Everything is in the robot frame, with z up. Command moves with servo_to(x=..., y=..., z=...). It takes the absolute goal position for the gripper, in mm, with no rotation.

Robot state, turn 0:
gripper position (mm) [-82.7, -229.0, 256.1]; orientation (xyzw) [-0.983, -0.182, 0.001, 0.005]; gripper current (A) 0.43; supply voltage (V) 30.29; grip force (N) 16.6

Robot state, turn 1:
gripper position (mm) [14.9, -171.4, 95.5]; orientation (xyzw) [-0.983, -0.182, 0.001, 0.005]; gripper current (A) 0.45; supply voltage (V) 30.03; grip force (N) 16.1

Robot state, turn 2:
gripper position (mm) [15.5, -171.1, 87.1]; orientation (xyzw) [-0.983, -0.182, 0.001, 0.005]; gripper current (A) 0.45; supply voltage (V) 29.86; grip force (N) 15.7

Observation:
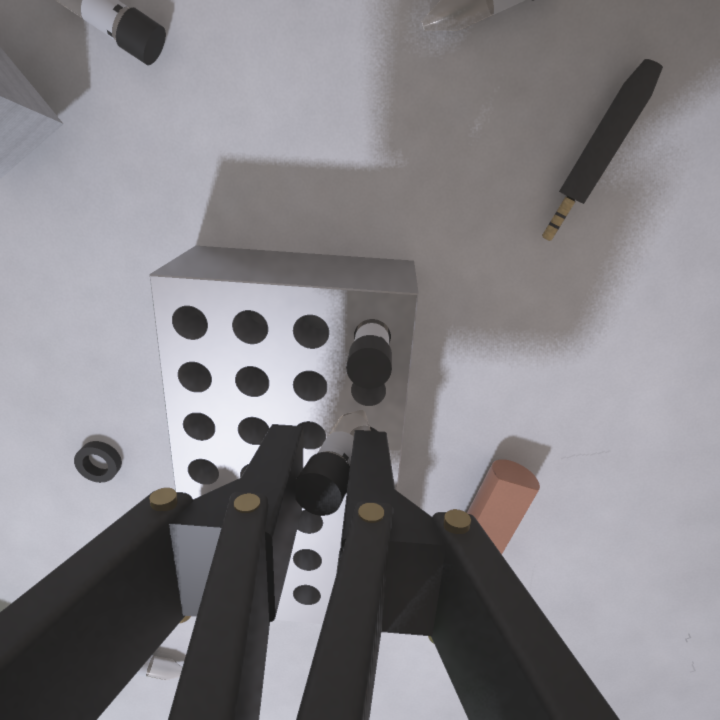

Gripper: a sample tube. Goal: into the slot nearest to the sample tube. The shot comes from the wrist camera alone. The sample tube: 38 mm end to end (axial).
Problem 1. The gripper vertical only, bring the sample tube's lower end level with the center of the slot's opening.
servo_to(x=15.5, y=-171.1, z=77.1)
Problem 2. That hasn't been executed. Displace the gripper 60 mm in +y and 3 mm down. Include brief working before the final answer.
Now at [15.5, -171.1, 87.1]
Move by [0.0, 60.0, -3.0]
x: 15.5 + 0.0 = 15.5
y: -171.1 + 60.0 = -111.1
z: 87.1 - 3.0 = 84.1
So: servo_to(x=15.5, y=-111.1, z=84.1)
